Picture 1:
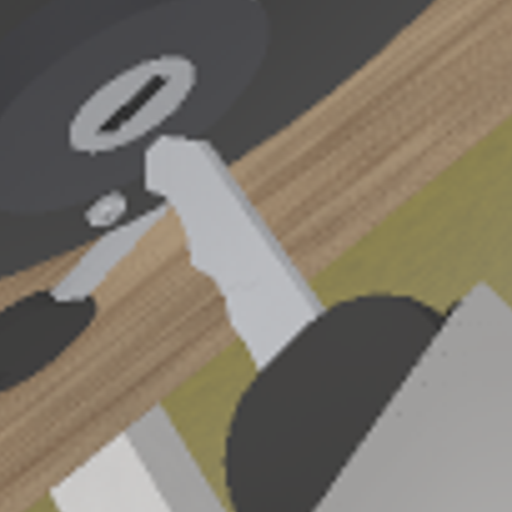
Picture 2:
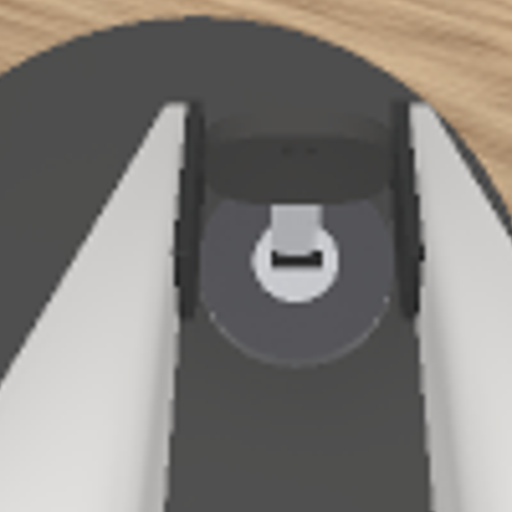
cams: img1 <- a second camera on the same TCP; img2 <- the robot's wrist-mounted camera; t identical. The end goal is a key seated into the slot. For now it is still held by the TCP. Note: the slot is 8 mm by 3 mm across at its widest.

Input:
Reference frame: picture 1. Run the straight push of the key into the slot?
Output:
Yes. It's lined up and straight, so guide it straight in.
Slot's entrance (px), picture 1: x=133, y=104
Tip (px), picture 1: x=159, y=144
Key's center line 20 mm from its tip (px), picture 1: x=270, y=308
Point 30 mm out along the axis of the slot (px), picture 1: x=299, y=350
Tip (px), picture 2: x=296, y=249
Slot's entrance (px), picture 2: x=296, y=260
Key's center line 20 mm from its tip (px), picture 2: x=297, y=204
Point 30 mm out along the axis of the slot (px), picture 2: x=296, y=192
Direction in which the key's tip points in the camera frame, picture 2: [0.00, 0.46, 0.89]
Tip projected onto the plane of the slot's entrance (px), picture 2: x=296, y=260
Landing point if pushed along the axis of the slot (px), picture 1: x=133, y=105
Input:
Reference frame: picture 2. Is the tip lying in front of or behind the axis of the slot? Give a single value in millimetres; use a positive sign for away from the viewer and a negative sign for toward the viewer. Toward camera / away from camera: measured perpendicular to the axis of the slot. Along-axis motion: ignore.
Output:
0.0
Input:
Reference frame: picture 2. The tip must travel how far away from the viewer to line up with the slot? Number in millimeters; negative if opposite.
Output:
0.0
